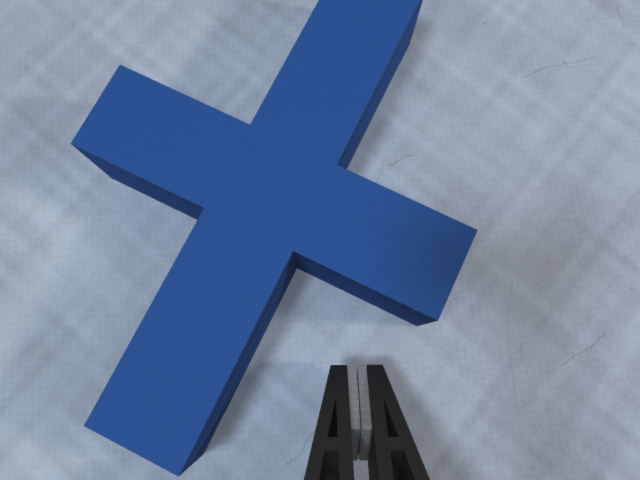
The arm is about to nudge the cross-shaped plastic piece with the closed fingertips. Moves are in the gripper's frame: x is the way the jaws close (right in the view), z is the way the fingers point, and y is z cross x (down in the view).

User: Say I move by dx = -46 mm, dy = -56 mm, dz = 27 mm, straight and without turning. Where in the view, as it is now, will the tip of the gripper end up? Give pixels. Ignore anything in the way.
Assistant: (159, 140)

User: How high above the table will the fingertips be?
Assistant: 36 mm

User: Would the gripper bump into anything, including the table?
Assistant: Yes.

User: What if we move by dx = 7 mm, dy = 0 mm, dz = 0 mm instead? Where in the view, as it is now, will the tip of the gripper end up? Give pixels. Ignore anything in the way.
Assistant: (382, 382)

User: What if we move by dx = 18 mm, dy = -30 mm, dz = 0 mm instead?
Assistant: (440, 303)

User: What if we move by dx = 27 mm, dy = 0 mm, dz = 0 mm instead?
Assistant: (458, 381)
